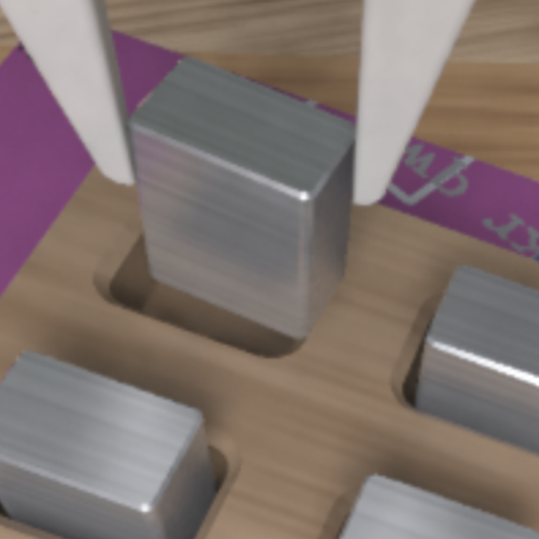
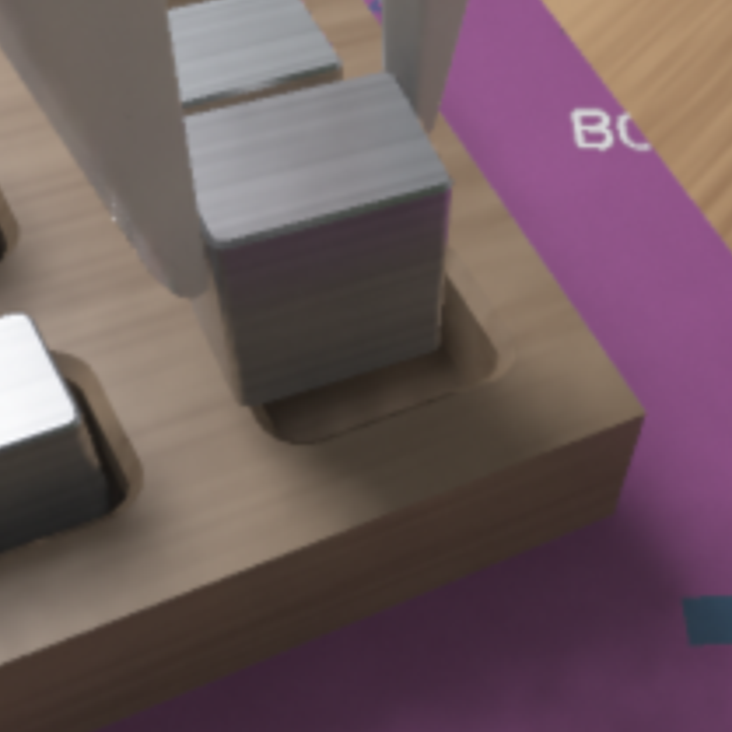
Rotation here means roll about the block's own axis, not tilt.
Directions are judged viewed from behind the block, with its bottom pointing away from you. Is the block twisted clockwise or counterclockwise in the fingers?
Clockwise

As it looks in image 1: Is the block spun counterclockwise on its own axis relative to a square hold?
No

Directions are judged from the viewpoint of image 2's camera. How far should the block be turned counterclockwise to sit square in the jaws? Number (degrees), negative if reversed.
23

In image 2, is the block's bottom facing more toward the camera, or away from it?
Away

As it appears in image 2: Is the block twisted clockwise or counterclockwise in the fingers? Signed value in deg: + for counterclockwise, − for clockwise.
-23
